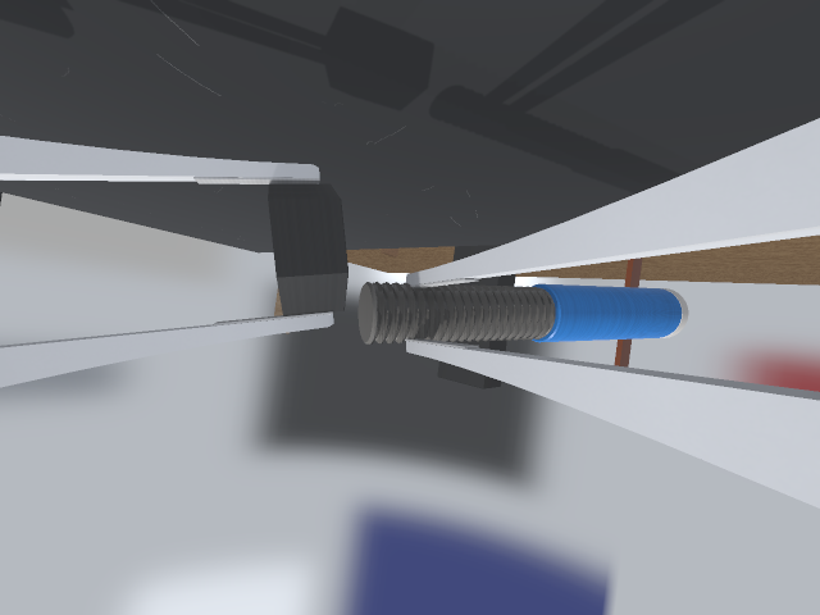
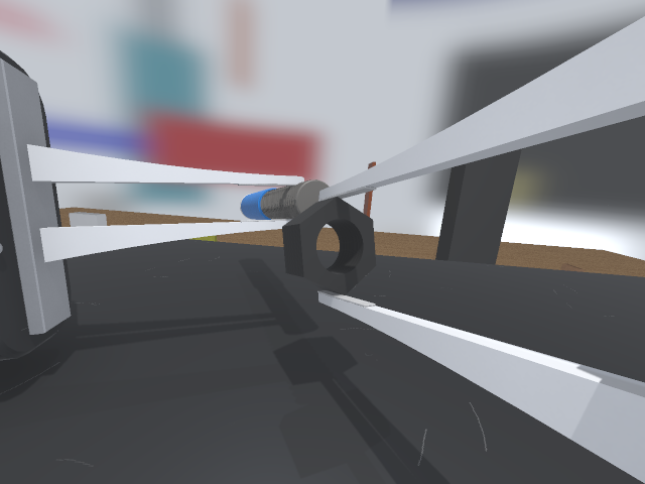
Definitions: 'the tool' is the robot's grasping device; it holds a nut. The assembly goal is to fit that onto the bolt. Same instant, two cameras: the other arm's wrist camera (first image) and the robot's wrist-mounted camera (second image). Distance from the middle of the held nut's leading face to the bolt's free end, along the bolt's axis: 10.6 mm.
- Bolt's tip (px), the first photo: [365, 313]
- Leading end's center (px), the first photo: [338, 247]
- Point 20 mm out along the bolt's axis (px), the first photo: [309, 313]
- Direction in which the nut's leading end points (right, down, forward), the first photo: [0.95, -0.10, 0.30]
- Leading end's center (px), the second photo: [319, 246]
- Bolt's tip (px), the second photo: [316, 201]
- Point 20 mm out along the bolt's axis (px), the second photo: [333, 200]
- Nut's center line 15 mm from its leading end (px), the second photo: [334, 246]
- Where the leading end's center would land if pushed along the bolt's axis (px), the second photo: [310, 244]
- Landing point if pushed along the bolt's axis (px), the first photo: [367, 249]
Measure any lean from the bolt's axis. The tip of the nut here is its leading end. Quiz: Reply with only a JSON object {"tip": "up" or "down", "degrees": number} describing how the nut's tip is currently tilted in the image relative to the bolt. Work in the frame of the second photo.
{"tip": "down", "degrees": 6}
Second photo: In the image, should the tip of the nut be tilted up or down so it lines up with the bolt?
up
